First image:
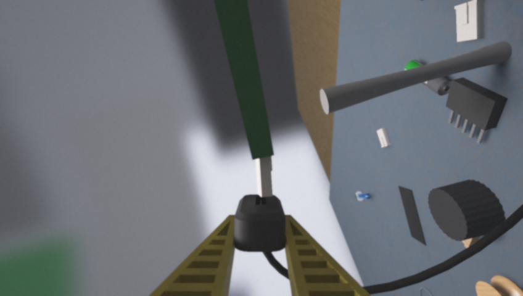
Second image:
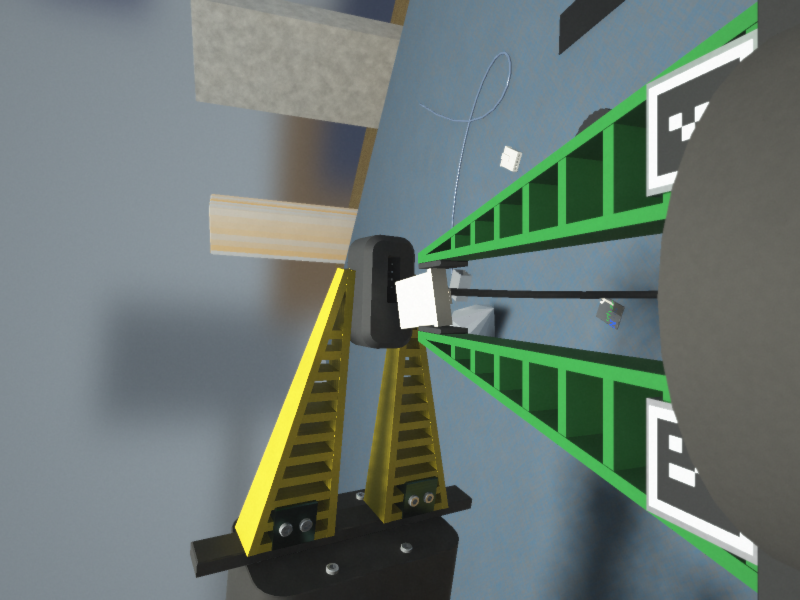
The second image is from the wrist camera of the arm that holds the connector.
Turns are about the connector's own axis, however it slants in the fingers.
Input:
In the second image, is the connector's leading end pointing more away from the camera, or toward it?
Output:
Away
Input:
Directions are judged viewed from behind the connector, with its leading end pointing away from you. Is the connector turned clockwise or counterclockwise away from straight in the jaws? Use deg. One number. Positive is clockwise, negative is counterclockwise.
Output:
-4
